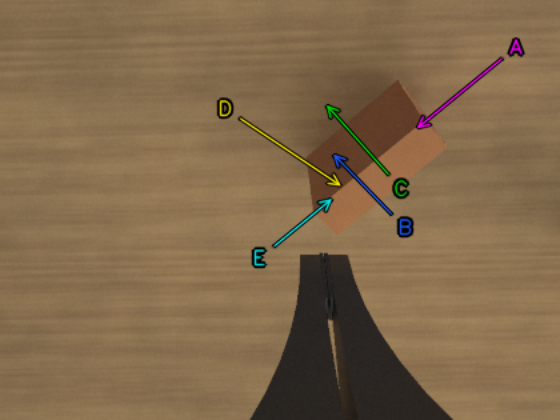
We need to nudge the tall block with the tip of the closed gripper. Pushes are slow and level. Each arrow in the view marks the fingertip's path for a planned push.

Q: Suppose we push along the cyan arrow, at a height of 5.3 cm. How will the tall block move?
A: It slides along with almost no turn.
